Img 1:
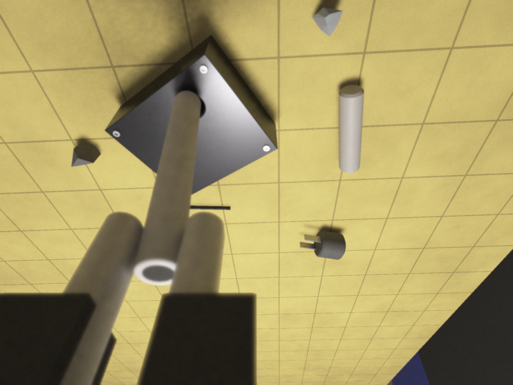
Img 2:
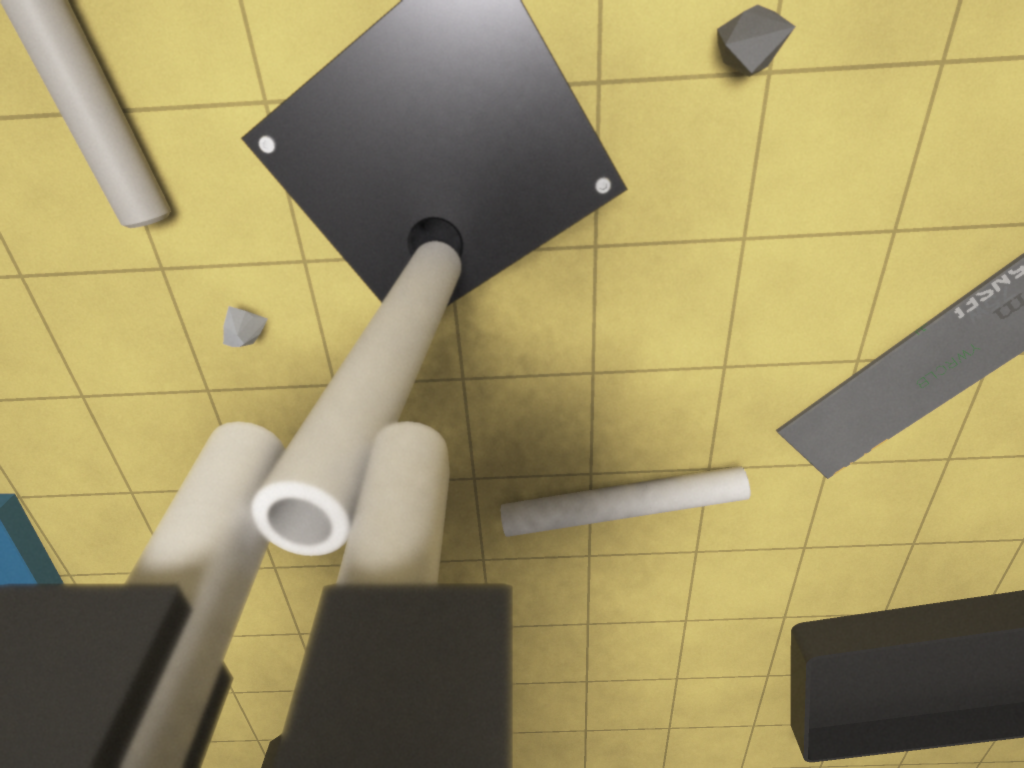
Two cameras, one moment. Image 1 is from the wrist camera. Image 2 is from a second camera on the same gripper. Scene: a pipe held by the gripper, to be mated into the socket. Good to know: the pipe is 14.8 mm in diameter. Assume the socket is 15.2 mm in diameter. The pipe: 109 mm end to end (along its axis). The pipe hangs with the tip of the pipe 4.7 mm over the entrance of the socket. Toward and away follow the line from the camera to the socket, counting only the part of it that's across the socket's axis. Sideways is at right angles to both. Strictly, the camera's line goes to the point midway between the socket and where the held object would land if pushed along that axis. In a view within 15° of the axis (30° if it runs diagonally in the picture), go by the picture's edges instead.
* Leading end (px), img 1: (187, 103)
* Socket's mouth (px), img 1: (191, 107)
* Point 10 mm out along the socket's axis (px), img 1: (188, 115)
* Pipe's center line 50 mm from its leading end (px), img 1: (178, 157)
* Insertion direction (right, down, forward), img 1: [0.00, -0.70, 0.72]
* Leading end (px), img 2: (436, 265)
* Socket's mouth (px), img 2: (435, 244)
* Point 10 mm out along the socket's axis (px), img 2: (431, 255)
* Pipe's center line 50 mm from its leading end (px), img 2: (396, 341)
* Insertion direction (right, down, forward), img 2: [0.00, -0.52, 0.85]
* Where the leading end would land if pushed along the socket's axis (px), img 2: (438, 259)
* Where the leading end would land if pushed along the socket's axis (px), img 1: (189, 99)

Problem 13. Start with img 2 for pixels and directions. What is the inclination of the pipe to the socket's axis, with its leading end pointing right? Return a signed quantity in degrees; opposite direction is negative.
4.4

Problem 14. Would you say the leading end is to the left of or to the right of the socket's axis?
Right

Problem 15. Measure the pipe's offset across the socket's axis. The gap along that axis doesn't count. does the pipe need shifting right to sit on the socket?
no

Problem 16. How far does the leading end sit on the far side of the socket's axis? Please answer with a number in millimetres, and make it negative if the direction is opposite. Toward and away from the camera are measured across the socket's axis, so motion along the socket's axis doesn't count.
4.3

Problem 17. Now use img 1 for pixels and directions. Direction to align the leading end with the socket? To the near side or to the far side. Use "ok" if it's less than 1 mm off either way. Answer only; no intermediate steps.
Far side
